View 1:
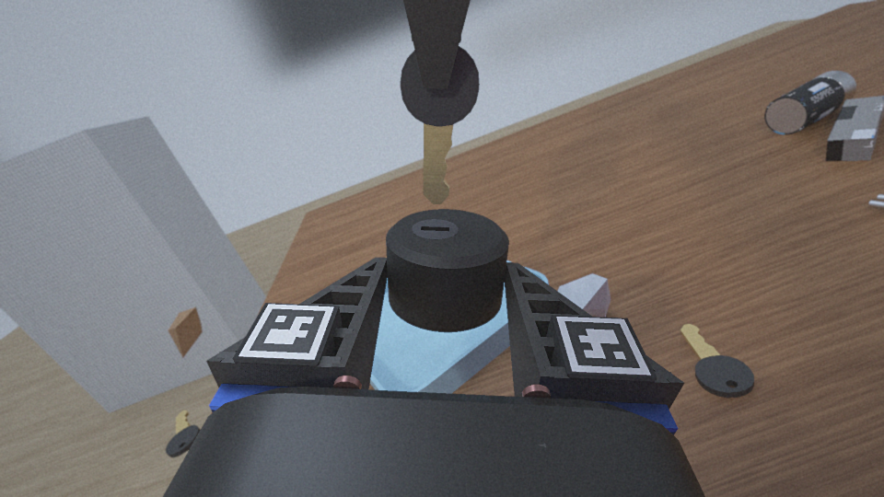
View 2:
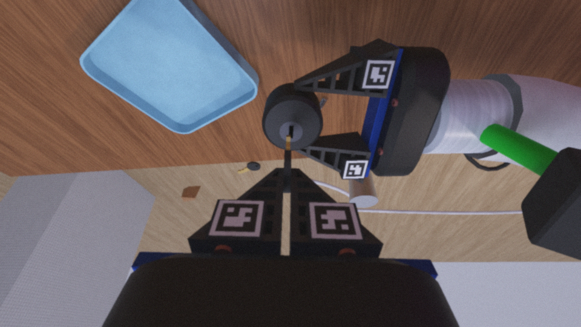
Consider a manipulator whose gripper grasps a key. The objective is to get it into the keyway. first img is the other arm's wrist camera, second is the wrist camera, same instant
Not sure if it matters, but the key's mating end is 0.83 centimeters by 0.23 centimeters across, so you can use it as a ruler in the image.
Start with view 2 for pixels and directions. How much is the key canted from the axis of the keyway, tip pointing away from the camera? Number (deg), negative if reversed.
0
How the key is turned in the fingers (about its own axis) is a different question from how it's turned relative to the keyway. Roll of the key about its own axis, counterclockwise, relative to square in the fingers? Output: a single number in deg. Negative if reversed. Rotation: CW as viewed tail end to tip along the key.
0
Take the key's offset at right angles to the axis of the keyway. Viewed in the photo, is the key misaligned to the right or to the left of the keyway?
Left
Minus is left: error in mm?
-2 mm
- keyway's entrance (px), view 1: [435, 228]
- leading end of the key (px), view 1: [437, 202]
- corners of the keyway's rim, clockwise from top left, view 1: [421, 226], [449, 227], [449, 231], [420, 230]
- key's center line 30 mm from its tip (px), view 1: [439, 98]
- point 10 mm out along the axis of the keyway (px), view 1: [435, 198]
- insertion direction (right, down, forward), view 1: [-0.02, 0.88, 0.47]
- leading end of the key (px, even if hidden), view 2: [288, 137]
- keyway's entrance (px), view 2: [291, 131]
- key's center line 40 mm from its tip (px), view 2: [287, 180]
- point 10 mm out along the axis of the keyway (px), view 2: [291, 140]
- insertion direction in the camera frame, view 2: [0.02, -0.57, 0.82]
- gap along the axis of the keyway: 8 mm
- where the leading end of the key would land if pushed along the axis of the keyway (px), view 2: [288, 131]
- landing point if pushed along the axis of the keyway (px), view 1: [436, 226]
